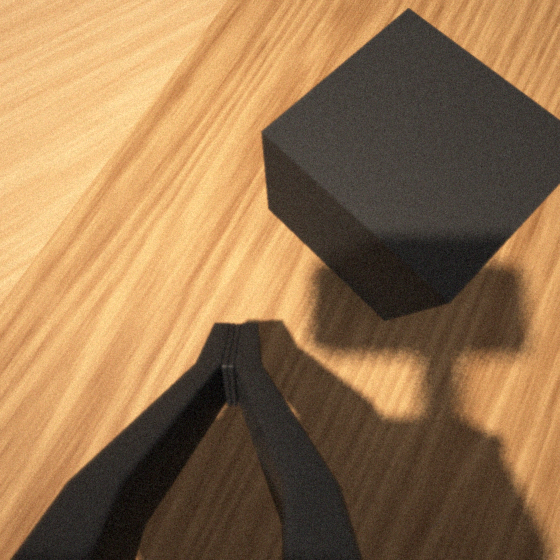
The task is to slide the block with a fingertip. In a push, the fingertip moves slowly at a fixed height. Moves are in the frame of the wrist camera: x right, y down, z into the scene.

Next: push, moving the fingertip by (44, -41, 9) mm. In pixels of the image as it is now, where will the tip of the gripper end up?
(370, 217)

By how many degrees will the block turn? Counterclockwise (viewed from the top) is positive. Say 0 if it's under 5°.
0
